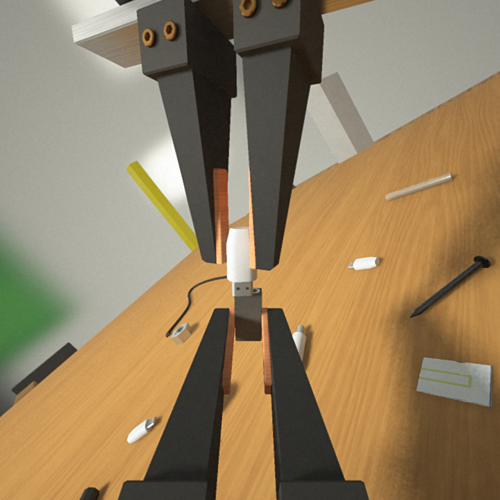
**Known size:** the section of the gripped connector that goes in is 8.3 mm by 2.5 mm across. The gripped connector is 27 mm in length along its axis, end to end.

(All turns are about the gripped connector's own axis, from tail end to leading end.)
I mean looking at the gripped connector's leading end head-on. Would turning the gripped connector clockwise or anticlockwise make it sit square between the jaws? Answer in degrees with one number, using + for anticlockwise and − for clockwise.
29

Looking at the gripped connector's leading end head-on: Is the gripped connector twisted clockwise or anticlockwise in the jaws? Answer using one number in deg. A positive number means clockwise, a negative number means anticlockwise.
29

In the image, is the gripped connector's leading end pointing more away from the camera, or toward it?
Away
